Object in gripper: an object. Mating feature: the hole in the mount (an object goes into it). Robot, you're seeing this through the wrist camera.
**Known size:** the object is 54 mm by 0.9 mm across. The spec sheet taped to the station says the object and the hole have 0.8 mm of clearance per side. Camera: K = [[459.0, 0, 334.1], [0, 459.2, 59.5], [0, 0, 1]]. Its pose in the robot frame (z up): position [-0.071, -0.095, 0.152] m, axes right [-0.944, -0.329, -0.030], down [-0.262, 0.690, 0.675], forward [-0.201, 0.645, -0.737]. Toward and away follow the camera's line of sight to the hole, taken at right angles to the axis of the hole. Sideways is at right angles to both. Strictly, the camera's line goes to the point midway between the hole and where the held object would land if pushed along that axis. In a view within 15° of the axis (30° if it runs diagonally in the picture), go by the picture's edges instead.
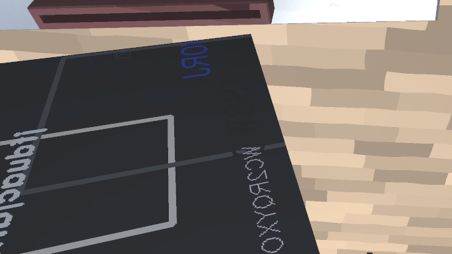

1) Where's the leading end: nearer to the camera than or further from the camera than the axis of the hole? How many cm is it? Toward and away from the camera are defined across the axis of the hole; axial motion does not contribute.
Further, 0.02 cm
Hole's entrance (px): (149, 16)

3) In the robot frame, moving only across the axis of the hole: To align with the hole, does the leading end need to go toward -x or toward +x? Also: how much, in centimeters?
+x, 0.01 cm
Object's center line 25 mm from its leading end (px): (125, 117)
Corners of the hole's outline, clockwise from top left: (38, 15), (259, 9), (261, 18), (43, 23)

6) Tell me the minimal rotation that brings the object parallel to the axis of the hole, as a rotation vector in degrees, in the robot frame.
[-14, 15, 0]

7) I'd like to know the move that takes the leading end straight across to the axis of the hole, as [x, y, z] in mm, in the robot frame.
[0.1, -0.3, 0.0]
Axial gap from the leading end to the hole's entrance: 1.18 cm
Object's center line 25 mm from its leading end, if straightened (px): (85, 136)

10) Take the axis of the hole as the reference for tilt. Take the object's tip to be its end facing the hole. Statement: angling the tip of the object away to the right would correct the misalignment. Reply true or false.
true

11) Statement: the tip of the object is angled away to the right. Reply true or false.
false

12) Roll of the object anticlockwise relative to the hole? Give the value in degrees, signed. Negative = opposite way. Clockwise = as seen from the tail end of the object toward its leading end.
-6

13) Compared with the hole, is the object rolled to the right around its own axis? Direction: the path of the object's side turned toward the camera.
Yes
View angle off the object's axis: 31 degrees

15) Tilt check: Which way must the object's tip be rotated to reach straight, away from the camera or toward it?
The tip must be rotated 18° toward the camera.

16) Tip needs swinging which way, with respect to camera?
Toward the camera.
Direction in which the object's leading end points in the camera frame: [-0.30, -0.53, 0.80]
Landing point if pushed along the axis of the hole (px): (149, 17)
